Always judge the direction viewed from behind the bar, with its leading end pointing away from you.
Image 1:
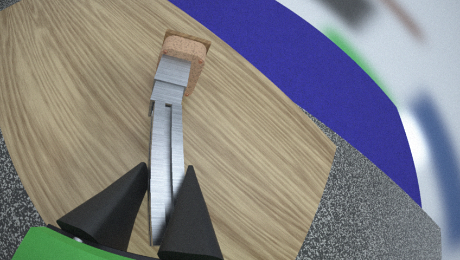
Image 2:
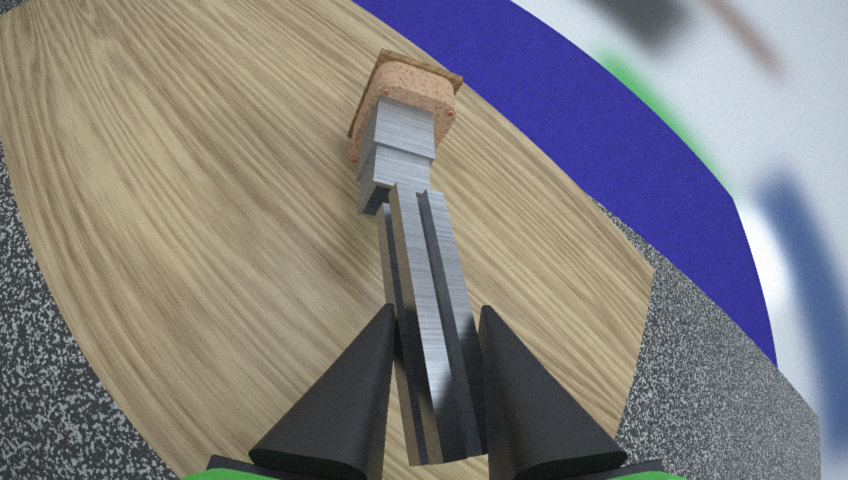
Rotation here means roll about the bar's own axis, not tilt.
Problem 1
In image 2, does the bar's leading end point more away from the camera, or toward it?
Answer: Away
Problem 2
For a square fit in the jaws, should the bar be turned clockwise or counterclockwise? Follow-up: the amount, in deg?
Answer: Counterclockwise, 28°
